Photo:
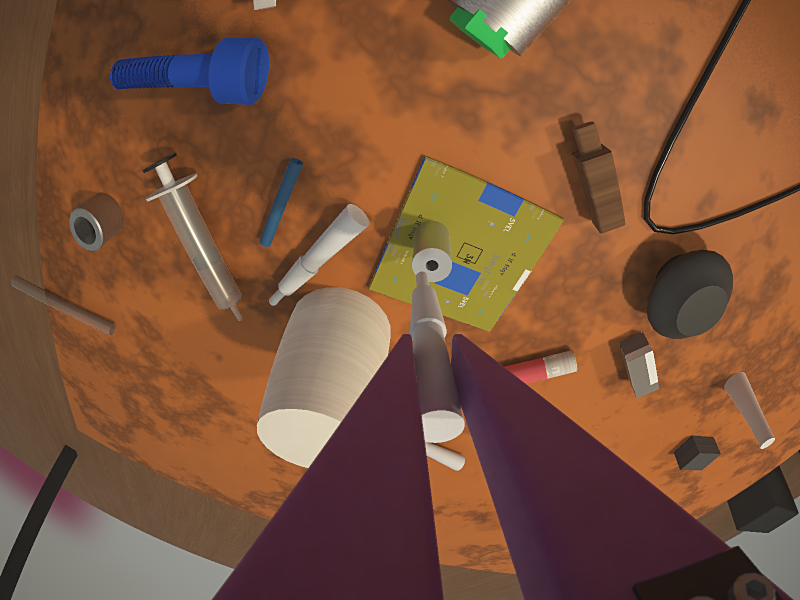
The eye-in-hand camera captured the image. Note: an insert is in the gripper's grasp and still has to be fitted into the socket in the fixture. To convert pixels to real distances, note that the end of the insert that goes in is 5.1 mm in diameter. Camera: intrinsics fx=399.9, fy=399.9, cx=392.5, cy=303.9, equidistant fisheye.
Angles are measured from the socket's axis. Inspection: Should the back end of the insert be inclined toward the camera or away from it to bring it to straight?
The back end should be inclined 2° away from the camera.
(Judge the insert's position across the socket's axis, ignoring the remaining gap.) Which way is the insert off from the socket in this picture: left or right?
left
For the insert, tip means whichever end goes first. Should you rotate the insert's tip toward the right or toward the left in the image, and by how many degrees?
Toward the right, 5°
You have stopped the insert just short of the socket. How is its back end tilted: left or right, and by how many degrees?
Right, 5°
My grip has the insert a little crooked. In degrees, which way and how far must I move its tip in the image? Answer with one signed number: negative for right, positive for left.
-5°
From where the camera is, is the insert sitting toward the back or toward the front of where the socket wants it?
front
